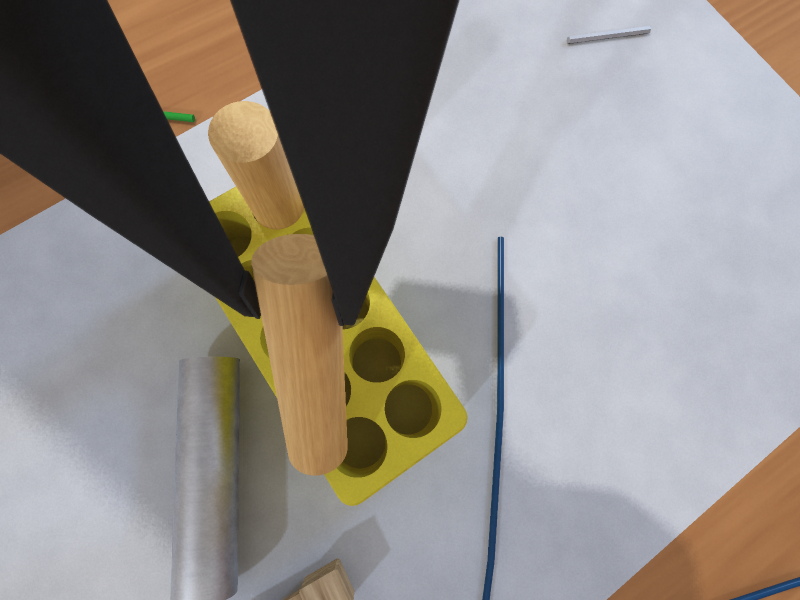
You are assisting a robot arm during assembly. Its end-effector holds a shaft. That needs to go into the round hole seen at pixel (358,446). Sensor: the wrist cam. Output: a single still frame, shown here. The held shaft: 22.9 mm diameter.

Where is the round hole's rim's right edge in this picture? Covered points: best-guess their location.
[387, 446]

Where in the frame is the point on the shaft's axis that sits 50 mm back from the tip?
[308, 361]

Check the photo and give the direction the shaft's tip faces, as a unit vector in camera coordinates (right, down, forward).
[-0.05, 0.76, 0.65]

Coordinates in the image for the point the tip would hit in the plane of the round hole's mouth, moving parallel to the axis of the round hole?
[319, 446]

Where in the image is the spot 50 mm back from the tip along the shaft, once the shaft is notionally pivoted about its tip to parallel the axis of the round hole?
[298, 460]

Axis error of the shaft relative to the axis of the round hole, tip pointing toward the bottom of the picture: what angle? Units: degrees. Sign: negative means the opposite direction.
36
